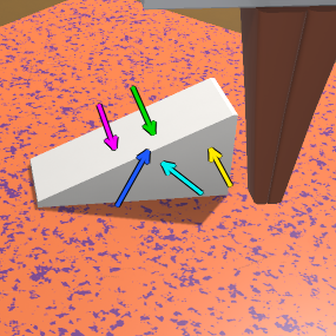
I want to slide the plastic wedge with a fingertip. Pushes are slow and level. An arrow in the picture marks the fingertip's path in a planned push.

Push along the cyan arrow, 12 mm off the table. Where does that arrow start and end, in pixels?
From (201, 193) to (163, 163)

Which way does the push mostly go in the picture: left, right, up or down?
left

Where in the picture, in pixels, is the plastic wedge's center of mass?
(154, 151)

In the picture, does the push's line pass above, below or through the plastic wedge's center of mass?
Through it

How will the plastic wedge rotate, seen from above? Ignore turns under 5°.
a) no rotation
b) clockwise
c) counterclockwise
a
